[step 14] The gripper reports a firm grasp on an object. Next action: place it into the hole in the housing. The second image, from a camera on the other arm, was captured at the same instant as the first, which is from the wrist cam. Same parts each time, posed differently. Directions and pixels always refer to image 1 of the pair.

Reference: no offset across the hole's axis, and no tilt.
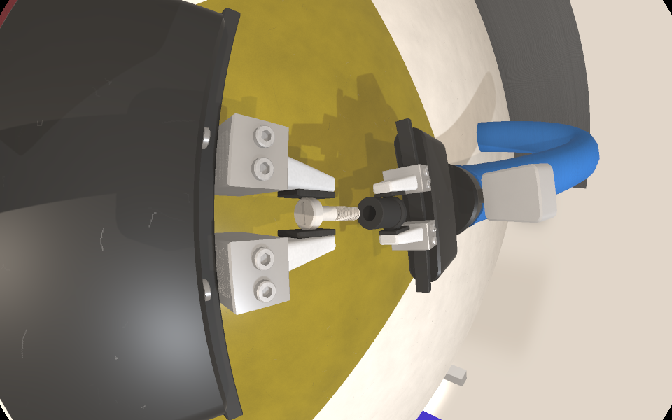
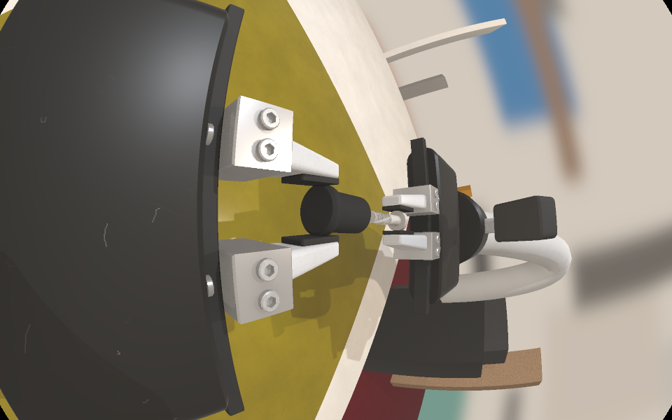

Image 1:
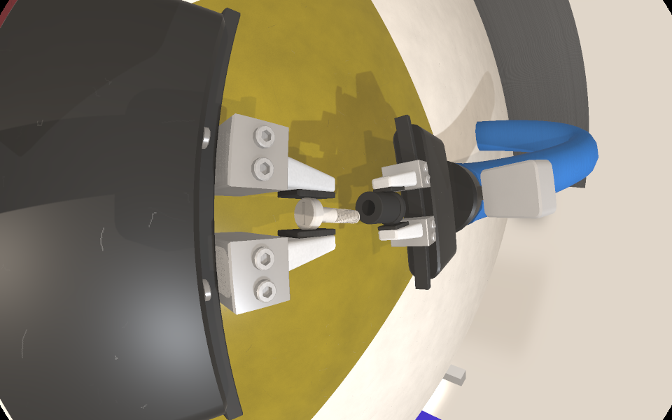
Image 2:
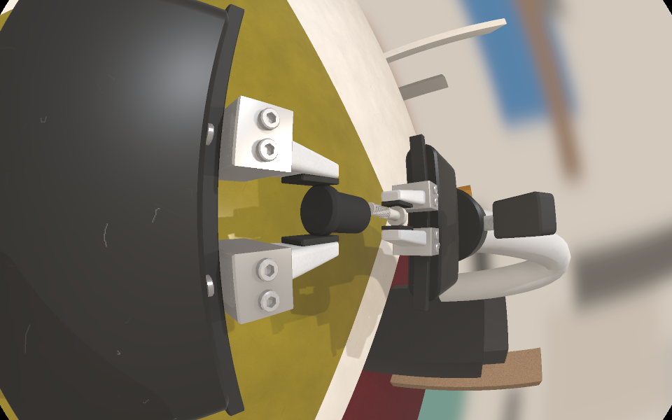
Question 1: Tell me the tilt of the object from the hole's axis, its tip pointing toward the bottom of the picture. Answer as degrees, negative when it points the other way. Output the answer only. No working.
3.1
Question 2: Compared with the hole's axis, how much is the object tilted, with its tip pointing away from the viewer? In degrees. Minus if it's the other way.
0.0
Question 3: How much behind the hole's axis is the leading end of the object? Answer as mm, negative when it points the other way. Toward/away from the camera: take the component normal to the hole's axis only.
0.1
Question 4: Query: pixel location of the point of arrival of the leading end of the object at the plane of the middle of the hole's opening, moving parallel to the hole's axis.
[368, 216]
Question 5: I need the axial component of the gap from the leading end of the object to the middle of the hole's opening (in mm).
10.9
